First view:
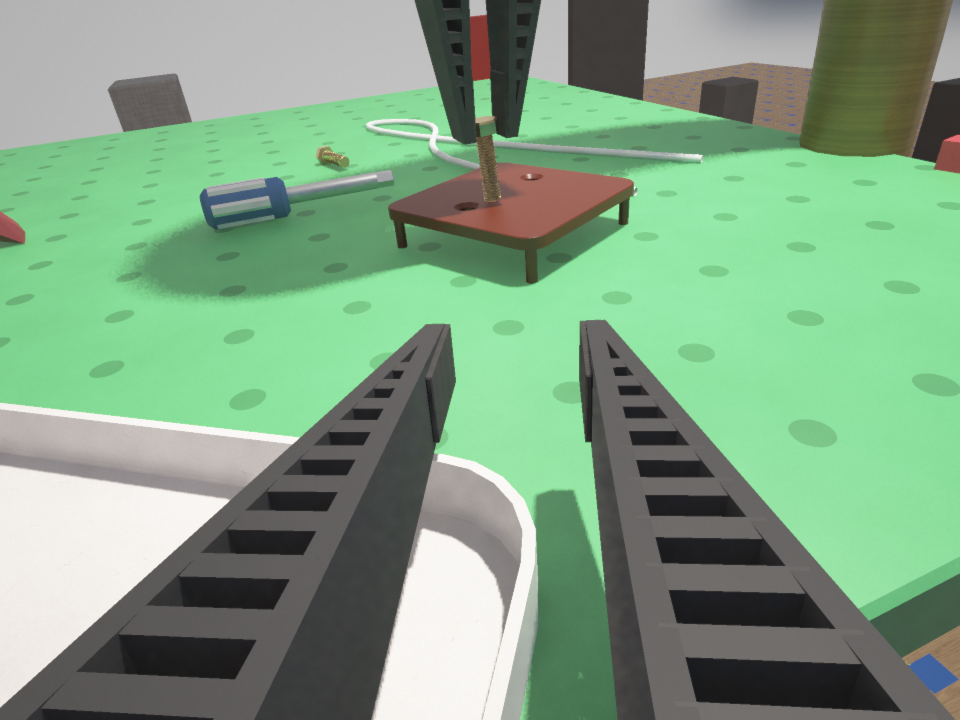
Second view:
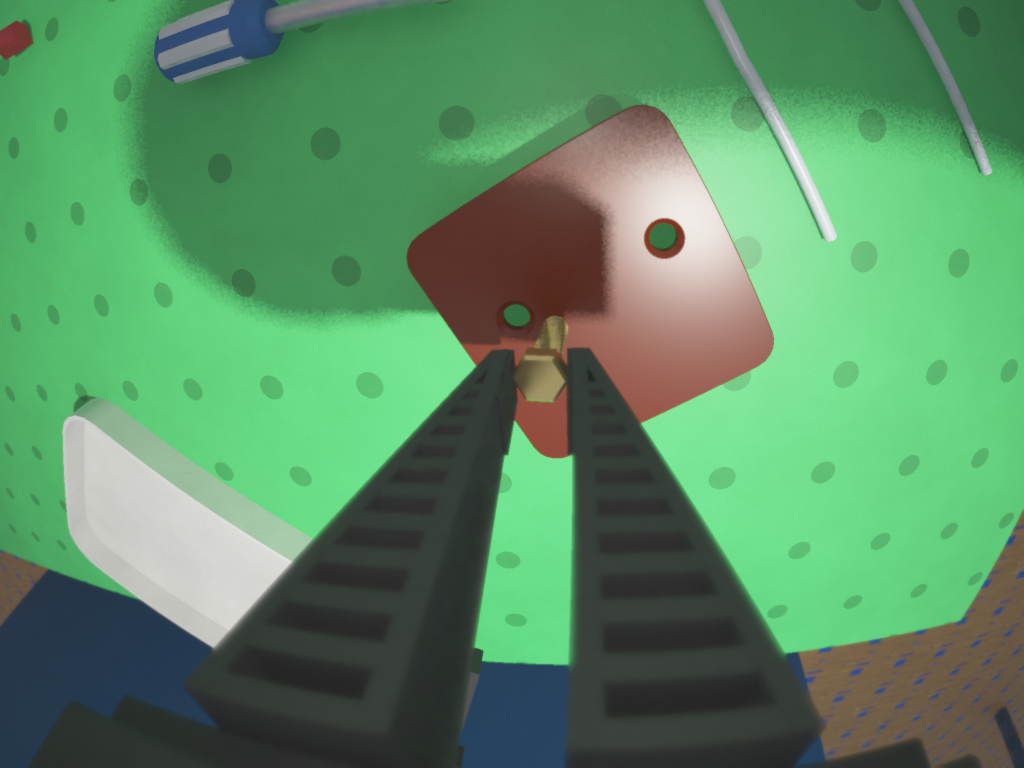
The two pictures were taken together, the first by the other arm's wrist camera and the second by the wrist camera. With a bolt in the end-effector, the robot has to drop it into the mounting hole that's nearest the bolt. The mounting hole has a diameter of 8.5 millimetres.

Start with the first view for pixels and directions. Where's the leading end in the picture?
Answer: (492, 199)

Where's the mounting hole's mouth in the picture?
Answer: (466, 206)

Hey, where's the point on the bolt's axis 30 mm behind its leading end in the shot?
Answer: (483, 132)

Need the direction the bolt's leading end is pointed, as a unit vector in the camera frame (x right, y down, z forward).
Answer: [0.14, 0.83, 0.55]

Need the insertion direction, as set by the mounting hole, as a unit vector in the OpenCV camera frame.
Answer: [0.08, 0.84, 0.53]

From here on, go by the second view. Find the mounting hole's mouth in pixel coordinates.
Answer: (515, 319)

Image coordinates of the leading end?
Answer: (555, 327)

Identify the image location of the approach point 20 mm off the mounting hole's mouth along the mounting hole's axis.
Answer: (507, 345)

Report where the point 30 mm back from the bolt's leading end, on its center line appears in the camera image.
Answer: (542, 370)

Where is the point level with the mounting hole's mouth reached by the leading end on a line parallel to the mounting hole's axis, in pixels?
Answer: (555, 325)

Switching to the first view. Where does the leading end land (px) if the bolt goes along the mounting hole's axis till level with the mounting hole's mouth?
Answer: (493, 202)

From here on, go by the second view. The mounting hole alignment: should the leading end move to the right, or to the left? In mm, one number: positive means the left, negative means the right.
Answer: 12.4

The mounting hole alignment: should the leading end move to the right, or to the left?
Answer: left

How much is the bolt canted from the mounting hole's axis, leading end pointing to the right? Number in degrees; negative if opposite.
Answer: 4

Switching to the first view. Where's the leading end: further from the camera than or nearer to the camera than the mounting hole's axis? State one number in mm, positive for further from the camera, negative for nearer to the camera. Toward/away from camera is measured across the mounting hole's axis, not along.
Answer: 2.0

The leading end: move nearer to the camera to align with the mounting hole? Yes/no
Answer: yes

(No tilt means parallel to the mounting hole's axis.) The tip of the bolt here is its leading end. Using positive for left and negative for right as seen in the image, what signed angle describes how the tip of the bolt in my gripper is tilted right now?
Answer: -4°
